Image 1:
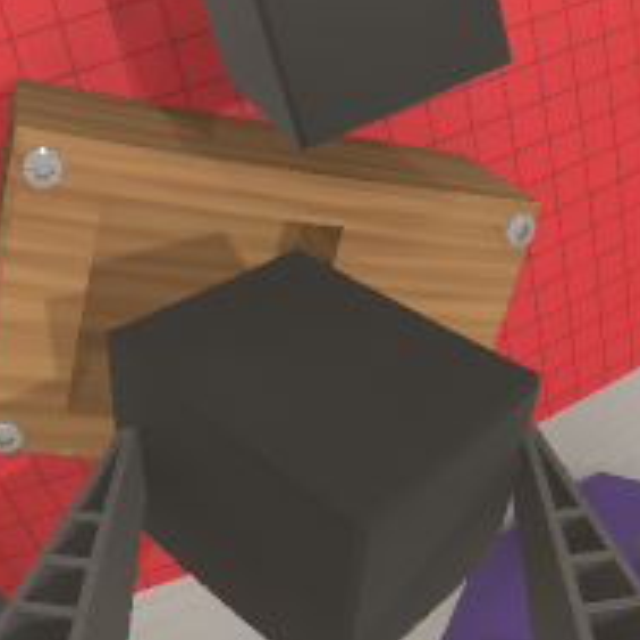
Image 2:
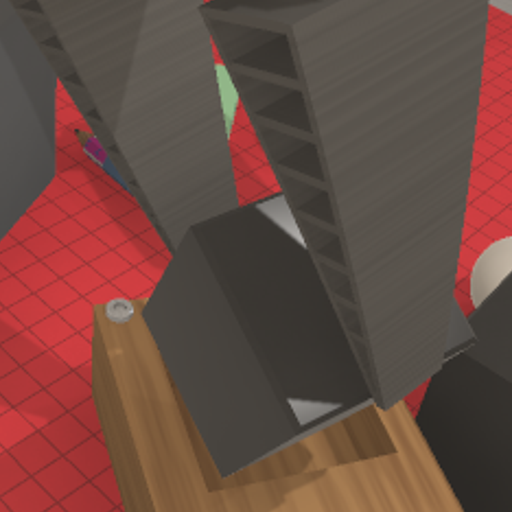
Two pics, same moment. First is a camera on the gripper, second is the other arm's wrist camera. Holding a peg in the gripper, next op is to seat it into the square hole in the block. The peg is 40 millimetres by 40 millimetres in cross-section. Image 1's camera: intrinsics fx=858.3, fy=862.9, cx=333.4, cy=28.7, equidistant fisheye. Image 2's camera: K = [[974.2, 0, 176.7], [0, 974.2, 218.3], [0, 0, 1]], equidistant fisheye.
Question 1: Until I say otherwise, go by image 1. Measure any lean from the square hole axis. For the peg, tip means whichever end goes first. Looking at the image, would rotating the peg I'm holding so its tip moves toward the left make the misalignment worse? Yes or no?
Yes
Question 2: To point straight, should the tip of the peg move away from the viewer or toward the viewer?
away
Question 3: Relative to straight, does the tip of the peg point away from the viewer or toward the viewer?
toward
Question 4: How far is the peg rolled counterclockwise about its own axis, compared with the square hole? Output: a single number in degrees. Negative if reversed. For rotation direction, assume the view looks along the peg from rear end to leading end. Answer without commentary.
15
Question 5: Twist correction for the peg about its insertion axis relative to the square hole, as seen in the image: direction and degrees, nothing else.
clockwise 15°
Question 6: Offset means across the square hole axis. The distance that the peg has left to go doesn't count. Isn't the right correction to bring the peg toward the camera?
Yes
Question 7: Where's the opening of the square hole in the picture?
(202, 323)
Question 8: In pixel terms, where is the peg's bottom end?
(205, 379)
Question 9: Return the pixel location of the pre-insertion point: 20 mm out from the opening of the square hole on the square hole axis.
(229, 382)
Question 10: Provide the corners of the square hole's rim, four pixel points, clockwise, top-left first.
(103, 194), (343, 226), (287, 426), (65, 413)
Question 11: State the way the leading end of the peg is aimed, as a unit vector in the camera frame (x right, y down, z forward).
[-0.73, -0.23, 0.64]
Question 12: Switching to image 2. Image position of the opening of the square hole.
(273, 396)
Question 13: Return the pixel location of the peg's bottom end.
(259, 360)
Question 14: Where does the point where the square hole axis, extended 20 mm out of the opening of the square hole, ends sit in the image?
(286, 337)
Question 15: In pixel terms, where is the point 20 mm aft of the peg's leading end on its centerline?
(286, 335)
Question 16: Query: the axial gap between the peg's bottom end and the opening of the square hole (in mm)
12.0
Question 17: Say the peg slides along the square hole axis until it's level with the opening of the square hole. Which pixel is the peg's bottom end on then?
(252, 395)
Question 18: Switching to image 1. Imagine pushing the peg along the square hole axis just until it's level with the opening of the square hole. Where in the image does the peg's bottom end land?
(191, 345)
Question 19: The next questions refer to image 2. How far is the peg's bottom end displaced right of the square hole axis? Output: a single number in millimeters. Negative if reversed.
-4.8
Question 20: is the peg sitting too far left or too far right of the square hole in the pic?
too far left
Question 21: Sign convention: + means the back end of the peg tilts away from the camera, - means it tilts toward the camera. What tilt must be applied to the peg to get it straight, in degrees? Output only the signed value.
+24
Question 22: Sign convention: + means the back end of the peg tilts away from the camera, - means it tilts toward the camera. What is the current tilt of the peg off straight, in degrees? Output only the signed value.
-24
